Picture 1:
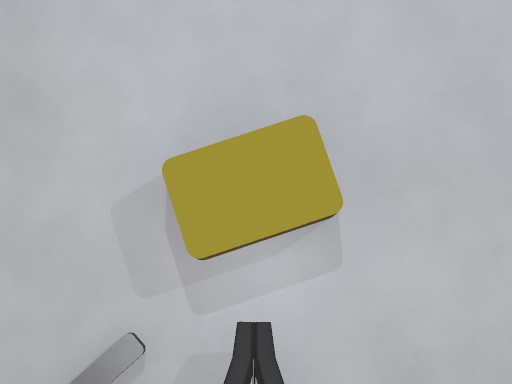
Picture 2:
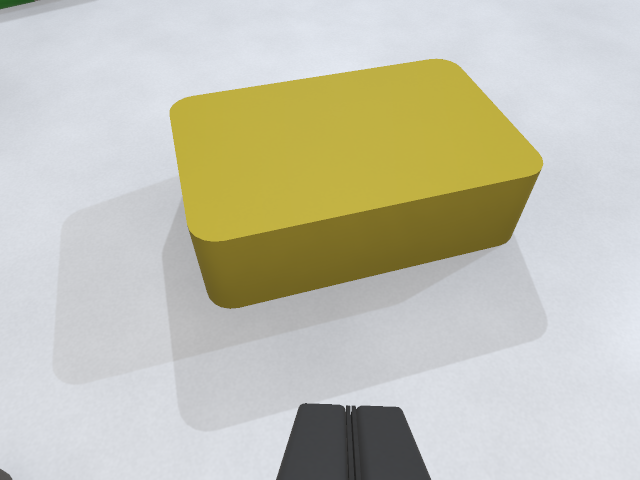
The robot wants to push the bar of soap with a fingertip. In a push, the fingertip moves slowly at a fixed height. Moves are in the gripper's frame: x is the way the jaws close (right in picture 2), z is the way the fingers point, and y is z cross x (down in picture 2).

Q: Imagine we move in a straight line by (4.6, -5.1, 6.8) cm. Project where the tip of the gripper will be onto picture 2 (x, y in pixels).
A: (515, 144)

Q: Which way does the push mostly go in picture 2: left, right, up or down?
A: up

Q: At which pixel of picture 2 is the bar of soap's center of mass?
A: (344, 170)

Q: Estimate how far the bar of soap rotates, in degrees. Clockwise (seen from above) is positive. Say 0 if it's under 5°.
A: -27
